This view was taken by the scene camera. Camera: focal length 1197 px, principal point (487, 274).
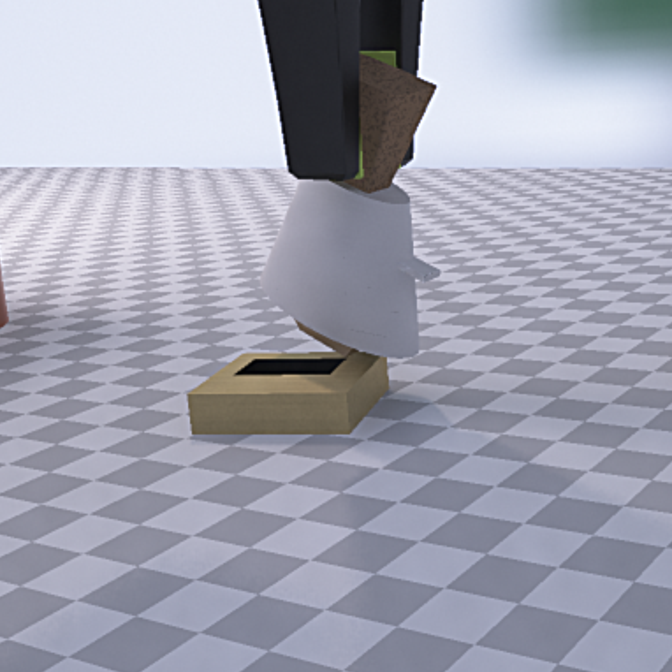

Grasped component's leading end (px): (333, 338)
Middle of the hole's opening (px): (290, 366)
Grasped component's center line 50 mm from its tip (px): (360, 163)
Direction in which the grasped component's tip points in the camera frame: [-0.19, 0.88, 0.43]
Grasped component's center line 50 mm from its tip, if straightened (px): (315, 149)
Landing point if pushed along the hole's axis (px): (334, 350)
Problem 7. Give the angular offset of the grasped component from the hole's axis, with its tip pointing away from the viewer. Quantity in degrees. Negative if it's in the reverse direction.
17
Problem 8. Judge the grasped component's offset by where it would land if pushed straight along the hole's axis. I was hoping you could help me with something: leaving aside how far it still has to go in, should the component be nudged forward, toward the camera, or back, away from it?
forward
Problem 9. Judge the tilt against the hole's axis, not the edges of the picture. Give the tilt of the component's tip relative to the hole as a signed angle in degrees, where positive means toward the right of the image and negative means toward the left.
-12°
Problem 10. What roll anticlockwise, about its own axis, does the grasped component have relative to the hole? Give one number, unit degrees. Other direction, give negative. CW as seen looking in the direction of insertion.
-26
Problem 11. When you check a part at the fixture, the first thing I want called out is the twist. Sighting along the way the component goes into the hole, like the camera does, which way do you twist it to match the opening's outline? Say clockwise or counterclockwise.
counterclockwise
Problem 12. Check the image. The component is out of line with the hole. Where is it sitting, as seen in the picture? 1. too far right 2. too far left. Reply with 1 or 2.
1
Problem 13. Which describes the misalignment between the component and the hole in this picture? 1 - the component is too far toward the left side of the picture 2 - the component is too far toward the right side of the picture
2
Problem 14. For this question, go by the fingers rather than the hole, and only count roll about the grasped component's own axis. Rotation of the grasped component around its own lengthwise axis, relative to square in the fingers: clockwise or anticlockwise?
Clockwise
